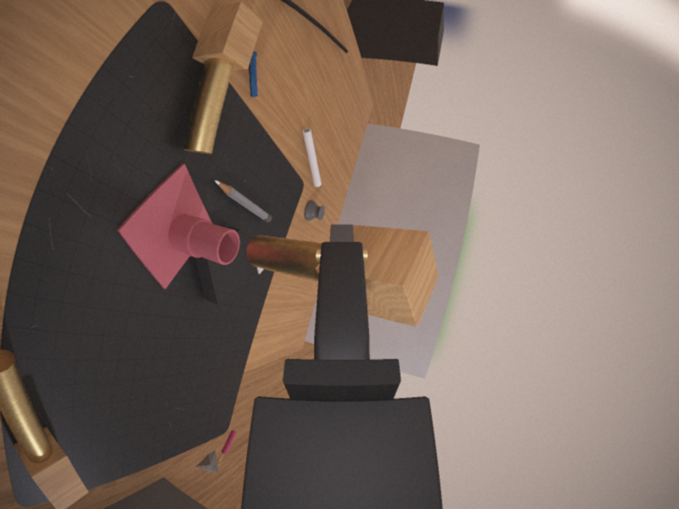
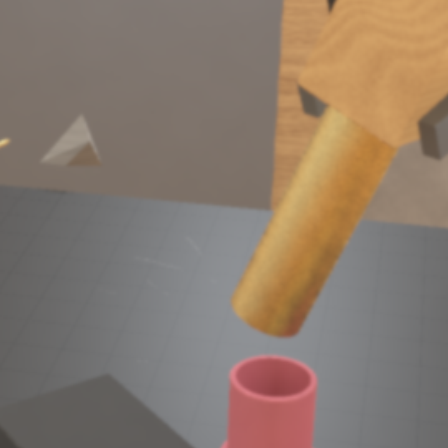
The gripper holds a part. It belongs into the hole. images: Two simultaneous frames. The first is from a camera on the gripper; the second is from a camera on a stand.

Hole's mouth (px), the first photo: [229, 247]
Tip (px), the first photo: [259, 251]
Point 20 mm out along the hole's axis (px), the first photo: [251, 254]
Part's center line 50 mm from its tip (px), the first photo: [314, 261]
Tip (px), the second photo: [265, 313]
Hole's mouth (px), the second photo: [273, 377]
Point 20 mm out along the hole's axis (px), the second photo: [277, 317]
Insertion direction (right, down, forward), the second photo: [0.00, 0.91, 0.41]
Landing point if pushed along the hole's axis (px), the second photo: [261, 382]
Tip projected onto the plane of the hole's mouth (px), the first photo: [233, 243]

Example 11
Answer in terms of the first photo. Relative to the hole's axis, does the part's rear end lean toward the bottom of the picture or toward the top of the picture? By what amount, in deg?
Up, 3°

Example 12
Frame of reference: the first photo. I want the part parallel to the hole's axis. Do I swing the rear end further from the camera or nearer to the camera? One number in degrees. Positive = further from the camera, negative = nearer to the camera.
21

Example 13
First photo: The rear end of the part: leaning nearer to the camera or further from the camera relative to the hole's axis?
Nearer

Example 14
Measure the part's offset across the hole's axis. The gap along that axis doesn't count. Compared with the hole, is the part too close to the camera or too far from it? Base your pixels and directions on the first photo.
Too far

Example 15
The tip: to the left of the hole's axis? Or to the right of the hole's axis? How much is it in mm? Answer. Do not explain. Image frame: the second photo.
Left, 3 mm
